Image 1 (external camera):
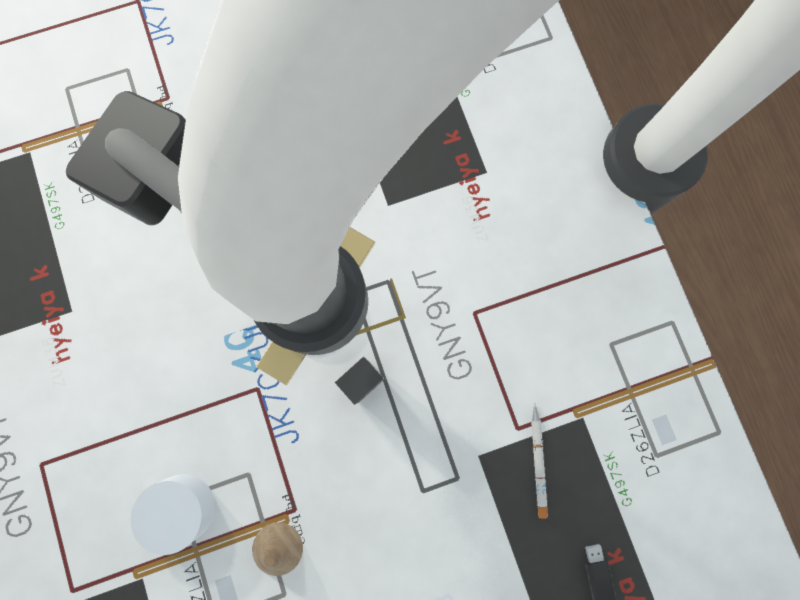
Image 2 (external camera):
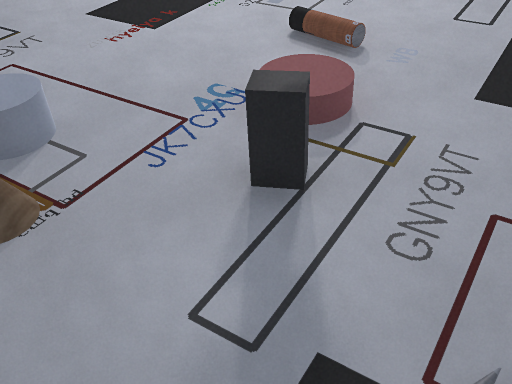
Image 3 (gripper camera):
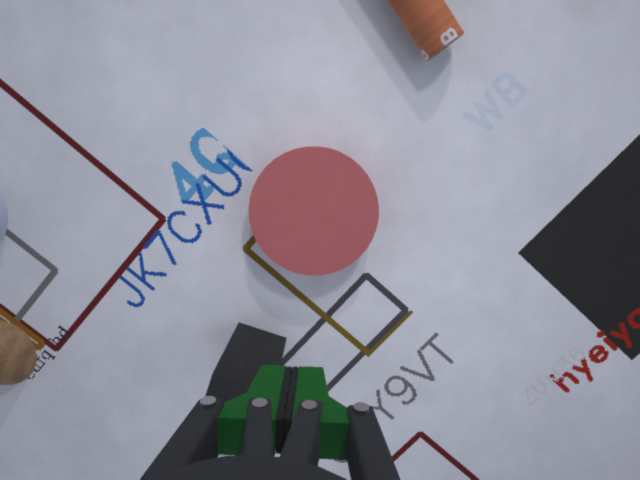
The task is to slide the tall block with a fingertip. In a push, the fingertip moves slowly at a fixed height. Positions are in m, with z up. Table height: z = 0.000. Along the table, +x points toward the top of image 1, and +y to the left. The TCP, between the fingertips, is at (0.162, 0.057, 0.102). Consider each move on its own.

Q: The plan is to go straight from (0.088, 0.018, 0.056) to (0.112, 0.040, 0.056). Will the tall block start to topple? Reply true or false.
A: true

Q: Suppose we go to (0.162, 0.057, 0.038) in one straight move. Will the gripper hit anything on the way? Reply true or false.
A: false
